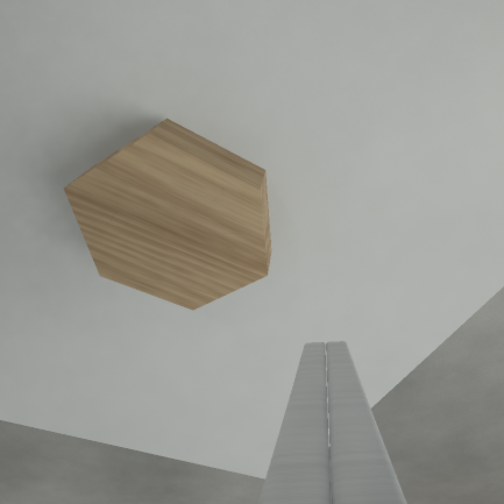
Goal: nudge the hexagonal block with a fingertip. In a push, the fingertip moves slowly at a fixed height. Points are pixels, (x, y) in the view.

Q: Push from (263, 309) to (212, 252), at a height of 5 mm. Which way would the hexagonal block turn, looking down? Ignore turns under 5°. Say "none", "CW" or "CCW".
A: none
